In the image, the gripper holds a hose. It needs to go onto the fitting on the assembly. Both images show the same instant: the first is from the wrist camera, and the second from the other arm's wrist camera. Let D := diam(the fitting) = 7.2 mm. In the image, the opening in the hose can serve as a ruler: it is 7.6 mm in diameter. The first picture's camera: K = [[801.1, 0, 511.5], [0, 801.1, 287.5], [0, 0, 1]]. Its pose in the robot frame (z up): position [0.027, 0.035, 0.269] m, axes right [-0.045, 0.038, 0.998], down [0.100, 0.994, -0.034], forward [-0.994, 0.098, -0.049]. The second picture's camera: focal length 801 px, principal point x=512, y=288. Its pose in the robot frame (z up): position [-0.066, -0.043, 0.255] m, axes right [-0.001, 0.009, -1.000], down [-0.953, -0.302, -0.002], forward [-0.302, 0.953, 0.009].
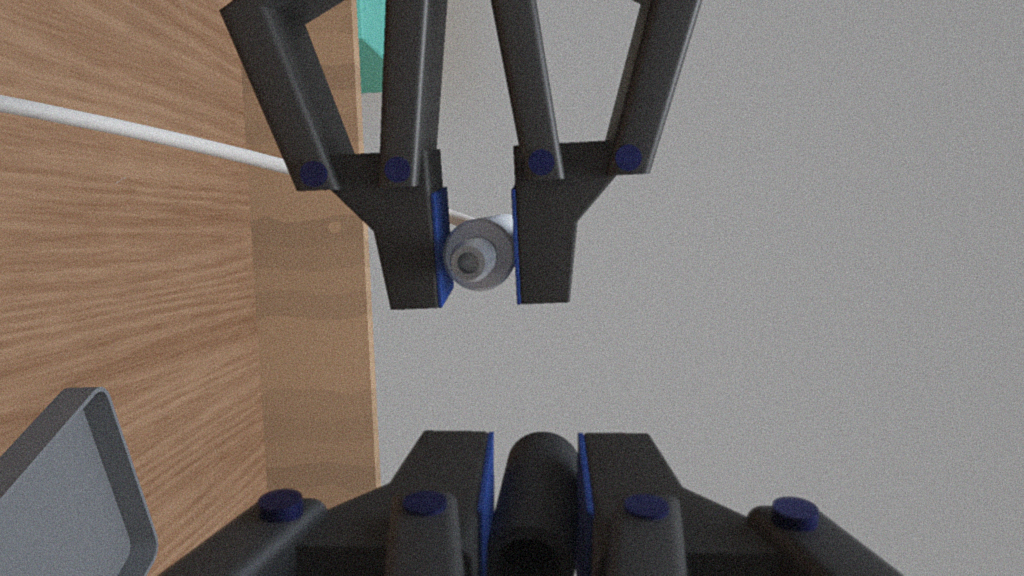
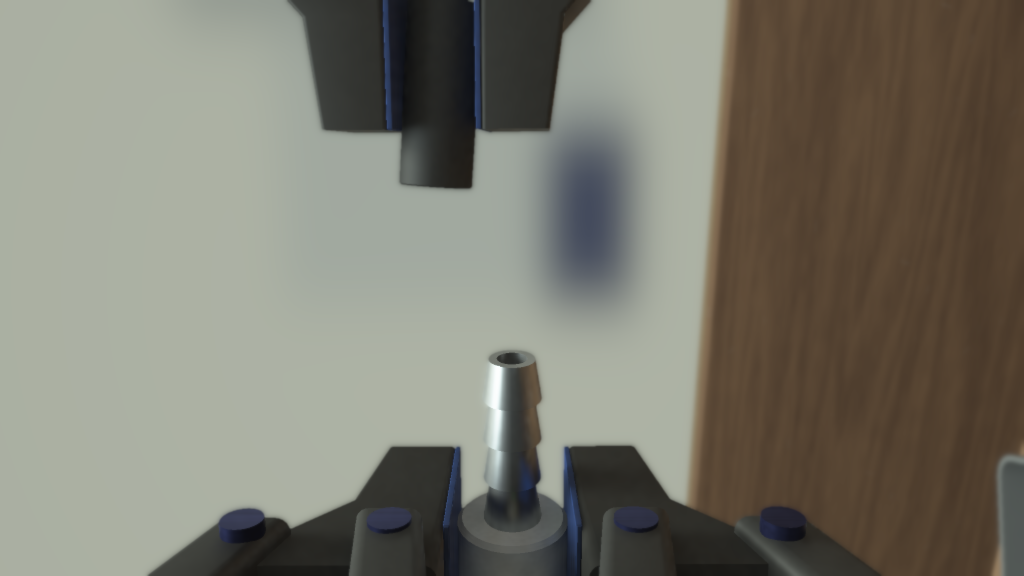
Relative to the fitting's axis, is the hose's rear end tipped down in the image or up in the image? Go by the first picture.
down

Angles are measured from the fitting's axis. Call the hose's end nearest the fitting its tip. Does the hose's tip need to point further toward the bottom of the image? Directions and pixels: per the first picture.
Yes

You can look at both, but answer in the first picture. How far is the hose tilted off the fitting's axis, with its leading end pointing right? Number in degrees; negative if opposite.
3.7

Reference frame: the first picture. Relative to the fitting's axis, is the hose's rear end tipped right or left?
left

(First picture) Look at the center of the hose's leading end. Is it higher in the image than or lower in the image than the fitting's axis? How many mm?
lower, 28.5 mm
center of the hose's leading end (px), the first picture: x=543, y=464
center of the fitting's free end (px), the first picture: x=468, y=262
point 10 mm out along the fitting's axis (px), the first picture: x=461, y=267
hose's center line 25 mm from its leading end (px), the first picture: x=529, y=564
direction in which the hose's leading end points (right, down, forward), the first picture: [0.11, -0.25, 0.96]
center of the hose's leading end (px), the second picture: x=435, y=187
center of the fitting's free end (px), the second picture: x=512, y=358
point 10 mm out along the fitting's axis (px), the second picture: x=511, y=276
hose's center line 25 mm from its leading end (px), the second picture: x=445, y=9
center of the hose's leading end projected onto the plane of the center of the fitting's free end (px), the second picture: x=438, y=284
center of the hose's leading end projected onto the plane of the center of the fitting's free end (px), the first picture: x=544, y=435
